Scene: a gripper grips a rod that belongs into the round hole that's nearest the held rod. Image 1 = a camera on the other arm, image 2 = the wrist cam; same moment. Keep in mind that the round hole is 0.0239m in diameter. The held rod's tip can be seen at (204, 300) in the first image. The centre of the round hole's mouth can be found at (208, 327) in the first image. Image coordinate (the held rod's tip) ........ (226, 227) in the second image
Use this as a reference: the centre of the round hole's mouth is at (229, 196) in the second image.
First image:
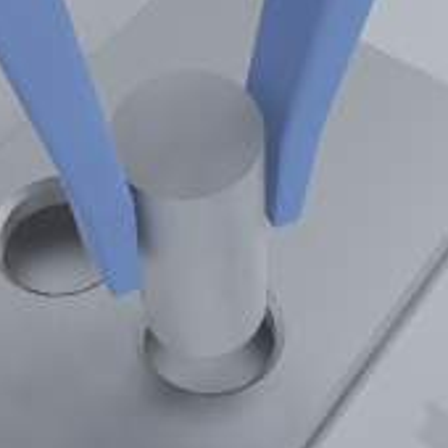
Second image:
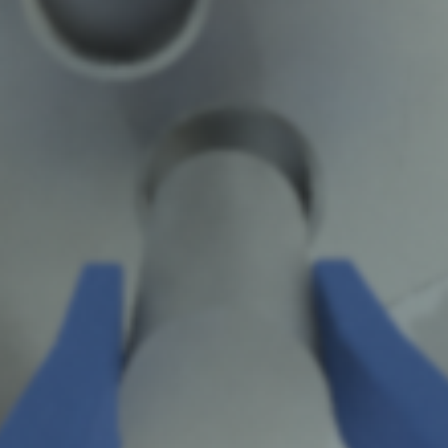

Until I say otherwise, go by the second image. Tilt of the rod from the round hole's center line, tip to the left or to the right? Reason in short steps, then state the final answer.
Tip at (226, 227)
30 mm back along its center line: (224, 327)
If it were straight, that would be at (245, 319)
The difference has a component of 21.5 px to the left
At about 9.07 px/mm, that's 21.5 / 9.07 = 2.4 mm
Its tail end leans asin(2.4 / 30) = 5° that way, so its tip points to the right
Answer: Right
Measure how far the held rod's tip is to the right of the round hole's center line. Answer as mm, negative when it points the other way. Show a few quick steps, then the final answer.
Tip at (226, 227), round hole at (229, 196)
Gap along the axis ≈ 11.3 mm
Pushed straight in, it lands at (220, 200)
Its miss has a component of 9.7 px to the left
Scale that way ≈ 7.12 px/mm
Offset = 9.7 / 7.12 = 1.4 mm
Answer: -1.4
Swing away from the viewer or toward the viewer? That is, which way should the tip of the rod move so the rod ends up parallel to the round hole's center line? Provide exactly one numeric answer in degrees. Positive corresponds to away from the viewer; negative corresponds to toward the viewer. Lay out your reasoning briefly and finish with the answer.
If it were straight, the rod would be seen about 19° from end-on
It's seen about 20° from end-on
Its tail end leans 20 - 19 = 1° away from the viewer, so its tip points toward the viewer
Answer: 1
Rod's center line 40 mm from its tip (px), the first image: (189, 170)
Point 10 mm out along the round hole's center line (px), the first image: (209, 298)
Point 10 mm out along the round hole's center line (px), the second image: (234, 219)
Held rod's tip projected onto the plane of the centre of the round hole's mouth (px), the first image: (203, 333)
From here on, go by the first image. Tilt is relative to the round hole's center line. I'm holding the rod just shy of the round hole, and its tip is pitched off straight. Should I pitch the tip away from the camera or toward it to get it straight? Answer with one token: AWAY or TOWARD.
TOWARD
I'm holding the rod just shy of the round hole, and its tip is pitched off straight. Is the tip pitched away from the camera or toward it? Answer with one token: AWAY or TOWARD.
AWAY
